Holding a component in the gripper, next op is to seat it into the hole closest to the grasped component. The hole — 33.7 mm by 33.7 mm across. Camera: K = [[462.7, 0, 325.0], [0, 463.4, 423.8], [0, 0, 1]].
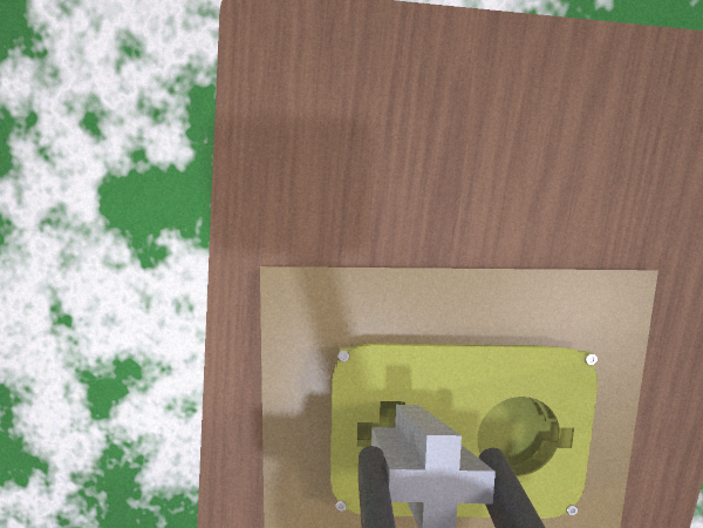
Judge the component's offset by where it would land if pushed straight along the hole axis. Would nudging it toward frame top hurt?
Yes

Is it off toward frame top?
Yes

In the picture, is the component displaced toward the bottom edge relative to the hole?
No

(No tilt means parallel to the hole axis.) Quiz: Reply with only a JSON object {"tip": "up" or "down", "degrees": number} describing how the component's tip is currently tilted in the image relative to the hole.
{"tip": "down", "degrees": 2}

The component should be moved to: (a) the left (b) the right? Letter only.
a
